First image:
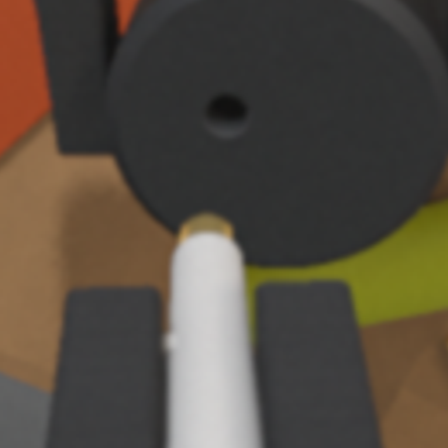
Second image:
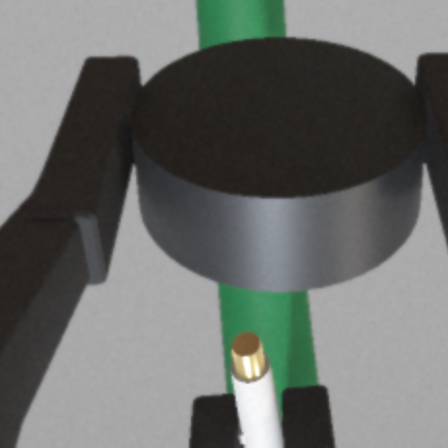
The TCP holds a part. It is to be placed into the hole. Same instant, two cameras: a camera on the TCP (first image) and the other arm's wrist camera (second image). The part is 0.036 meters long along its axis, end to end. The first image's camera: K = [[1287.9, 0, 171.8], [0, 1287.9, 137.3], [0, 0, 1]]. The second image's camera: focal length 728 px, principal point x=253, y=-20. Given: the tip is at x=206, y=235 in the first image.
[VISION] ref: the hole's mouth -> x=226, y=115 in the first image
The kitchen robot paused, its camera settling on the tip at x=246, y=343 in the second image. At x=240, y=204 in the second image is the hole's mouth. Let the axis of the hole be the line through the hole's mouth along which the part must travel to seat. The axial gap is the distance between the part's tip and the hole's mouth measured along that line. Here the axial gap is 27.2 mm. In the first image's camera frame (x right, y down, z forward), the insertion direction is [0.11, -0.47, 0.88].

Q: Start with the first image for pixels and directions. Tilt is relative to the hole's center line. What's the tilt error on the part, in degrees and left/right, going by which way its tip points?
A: 6° left

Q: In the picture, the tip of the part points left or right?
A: left

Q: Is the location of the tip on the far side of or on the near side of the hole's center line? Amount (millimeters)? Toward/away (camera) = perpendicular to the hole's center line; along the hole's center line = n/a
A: near side, 0.7 mm
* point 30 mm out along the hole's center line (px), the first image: x=202, y=256
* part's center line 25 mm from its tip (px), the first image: x=212, y=402
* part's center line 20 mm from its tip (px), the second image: x=262, y=428
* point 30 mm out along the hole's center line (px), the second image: x=245, y=353
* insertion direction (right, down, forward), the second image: [-0.02, -0.93, -0.38]
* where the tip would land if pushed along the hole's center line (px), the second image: x=240, y=207
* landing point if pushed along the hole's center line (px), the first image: x=227, y=110

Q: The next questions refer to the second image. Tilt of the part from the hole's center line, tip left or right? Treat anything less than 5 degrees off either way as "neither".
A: left

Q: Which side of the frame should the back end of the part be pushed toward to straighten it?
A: Left

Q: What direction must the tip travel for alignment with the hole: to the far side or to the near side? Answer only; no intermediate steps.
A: far side

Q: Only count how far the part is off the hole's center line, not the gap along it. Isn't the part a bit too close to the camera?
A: Yes
